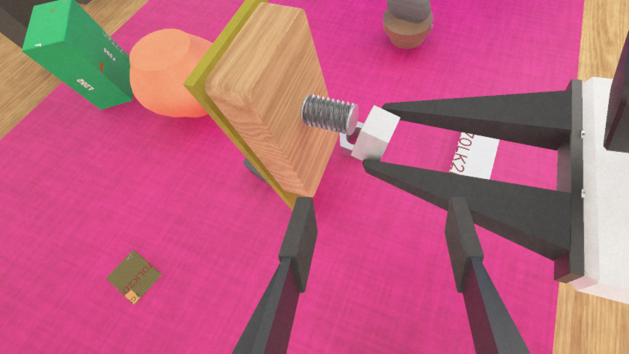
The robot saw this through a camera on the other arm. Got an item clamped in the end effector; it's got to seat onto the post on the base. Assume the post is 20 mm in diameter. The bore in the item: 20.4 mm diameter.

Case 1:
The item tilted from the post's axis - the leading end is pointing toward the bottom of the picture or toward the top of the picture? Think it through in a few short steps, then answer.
Leading end at [363, 130]
10 mm back along its center line: [378, 137]
If it were straight, that would be at [379, 134]
The difference has a component of 3.5 px toward the bottom of the picture
At about 1.65 px/mm, that's 3.5 / 1.65 = 2.1 mm
Its back end leans asin(2.1 / 10) = 12° that way, so its leading end points toward the top of the picture
=> up
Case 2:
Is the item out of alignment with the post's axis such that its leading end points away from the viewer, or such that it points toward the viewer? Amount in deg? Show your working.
If it were straight, the item would be seen about 77° from end-on
It's seen about 85° from end-on
Its back end leans 85 - 77 = 8° away from the viewer, so its leading end points toward the viewer
=> toward, 8°
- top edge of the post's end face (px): [357, 105]
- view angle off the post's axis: 75°
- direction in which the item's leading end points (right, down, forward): [-0.91, -0.42, 0.00]
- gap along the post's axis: 6.6 mm
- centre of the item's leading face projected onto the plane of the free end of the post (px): [353, 128]
